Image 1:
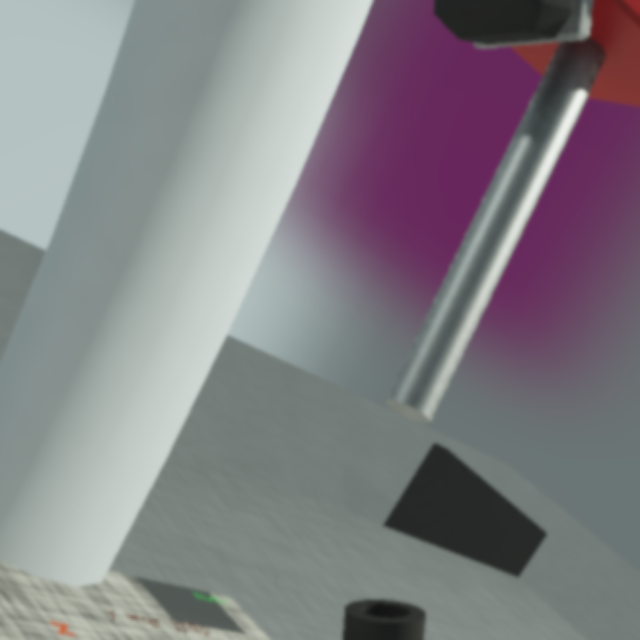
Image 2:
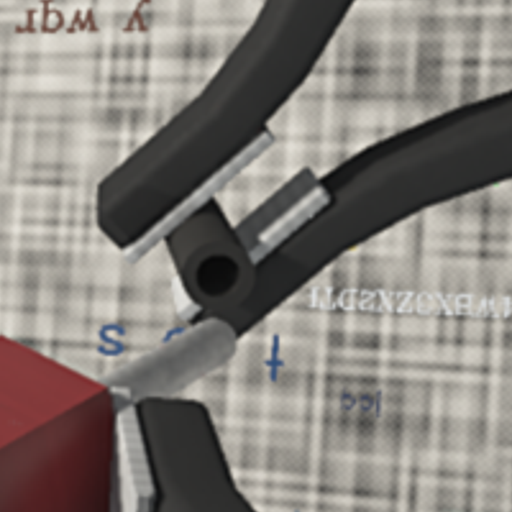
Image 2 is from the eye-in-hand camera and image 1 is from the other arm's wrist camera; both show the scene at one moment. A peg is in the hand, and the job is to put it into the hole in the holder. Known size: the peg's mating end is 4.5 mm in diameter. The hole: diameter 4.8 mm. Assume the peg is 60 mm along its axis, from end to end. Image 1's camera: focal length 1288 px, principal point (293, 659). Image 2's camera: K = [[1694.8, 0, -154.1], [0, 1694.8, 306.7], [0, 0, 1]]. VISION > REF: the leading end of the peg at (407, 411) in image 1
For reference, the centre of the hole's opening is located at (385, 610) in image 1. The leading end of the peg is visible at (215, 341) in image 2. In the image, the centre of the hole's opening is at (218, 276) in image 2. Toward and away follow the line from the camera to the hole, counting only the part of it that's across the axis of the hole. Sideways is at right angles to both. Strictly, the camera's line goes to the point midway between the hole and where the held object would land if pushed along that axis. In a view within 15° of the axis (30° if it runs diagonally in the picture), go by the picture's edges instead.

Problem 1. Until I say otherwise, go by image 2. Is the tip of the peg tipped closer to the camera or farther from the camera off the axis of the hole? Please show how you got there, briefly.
Tip at (215, 341)
30 mm back along its center line: (70, 425)
If it were straight, that would be at (262, 453)
The difference has a component of 81.8 px closer to the camera
At about 11.74 px/mm, that's 81.8 / 11.74 = 7.0 mm
Its rear end leans asin(7.0 / 30) = 13° that way, so its tip points farther from the camera
Answer: farther
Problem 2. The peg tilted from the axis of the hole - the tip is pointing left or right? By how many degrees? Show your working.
Tip at (215, 341)
30 mm back along its center line: (70, 425)
If it were straight, that would be at (262, 453)
The difference has a component of 164.3 px left
At about 12.53 px/mm, that's 164.3 / 12.53 = 13.1 mm
Its rear end leans asin(13.1 / 30) = 26° that way, so its tip points right
Answer: 26 degrees right
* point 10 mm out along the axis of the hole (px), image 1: (394, 505)
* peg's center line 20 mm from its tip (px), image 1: (502, 216)
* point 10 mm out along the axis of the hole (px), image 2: (230, 301)
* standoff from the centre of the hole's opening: 18.2 mm
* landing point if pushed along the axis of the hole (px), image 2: (193, 290)
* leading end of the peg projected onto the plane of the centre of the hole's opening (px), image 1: (391, 602)
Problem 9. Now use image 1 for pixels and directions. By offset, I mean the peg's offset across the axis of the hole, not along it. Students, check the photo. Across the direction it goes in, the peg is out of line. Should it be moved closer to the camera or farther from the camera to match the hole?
Closer
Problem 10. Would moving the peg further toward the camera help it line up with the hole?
Yes
